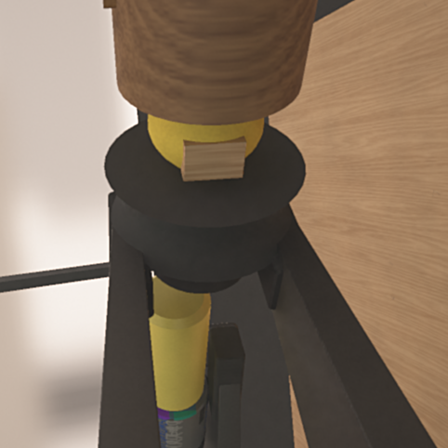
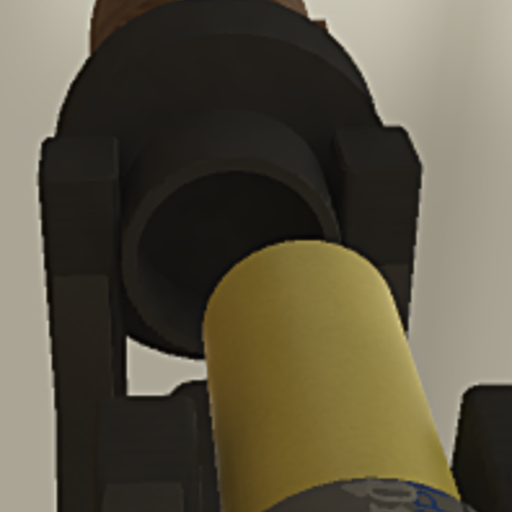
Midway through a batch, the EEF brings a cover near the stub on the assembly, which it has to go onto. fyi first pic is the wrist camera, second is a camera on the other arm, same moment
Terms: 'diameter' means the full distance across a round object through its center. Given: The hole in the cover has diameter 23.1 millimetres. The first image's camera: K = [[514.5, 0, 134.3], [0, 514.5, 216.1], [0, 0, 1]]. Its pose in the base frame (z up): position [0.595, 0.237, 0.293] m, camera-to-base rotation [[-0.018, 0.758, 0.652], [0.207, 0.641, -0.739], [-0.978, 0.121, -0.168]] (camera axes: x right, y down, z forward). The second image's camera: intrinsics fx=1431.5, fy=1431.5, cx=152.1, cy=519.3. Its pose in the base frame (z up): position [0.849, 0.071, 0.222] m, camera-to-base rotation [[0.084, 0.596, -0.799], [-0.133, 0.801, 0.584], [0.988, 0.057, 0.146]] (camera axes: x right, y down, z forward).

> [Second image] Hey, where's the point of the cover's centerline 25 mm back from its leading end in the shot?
(219, 178)
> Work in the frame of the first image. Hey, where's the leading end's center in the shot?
(197, 255)
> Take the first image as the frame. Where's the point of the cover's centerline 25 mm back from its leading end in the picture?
(201, 181)
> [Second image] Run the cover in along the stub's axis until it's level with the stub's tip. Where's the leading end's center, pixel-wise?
(240, 323)
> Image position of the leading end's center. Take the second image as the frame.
(231, 261)
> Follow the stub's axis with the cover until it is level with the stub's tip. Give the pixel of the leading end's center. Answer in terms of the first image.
(195, 293)
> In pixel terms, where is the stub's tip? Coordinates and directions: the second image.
(297, 320)
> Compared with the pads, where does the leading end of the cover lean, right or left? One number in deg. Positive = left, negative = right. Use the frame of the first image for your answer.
0.0
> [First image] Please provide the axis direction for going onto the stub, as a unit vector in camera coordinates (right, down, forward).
[0.04, 0.75, 0.66]
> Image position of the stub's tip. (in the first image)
(173, 294)
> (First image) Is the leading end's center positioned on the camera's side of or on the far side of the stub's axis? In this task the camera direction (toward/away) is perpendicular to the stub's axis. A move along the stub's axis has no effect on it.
far side
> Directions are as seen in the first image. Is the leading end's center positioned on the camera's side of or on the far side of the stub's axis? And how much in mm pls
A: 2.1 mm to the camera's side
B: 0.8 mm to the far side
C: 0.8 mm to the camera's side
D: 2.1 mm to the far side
B
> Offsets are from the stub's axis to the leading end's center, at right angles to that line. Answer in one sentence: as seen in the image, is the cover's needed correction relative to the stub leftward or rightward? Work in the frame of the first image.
Its needed correction is leftward.
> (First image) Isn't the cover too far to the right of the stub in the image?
Yes
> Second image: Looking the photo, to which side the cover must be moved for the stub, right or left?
Right
